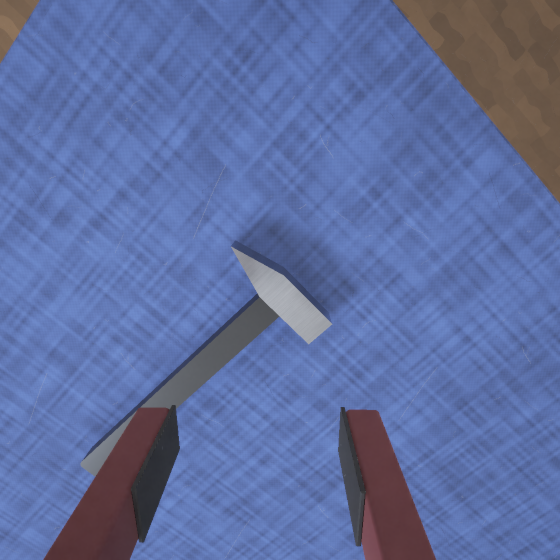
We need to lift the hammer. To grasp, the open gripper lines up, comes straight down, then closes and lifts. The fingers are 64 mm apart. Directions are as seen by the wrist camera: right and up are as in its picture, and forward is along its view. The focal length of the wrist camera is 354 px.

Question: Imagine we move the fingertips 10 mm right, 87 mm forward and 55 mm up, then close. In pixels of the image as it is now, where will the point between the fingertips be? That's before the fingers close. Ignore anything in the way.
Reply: [282, 286]

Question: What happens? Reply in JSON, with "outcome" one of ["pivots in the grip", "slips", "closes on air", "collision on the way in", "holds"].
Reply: {"outcome": "holds"}

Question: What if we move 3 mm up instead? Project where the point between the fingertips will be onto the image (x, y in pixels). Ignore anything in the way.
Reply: [258, 420]

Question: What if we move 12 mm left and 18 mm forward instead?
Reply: [233, 411]

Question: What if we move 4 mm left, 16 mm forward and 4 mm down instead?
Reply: [252, 421]

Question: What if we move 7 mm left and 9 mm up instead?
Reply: [241, 404]

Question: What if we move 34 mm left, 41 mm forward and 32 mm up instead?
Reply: [197, 331]

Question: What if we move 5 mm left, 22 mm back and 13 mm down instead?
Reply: [239, 495]

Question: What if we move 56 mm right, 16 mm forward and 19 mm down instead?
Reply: [387, 455]

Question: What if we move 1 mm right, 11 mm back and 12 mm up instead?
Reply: [259, 409]
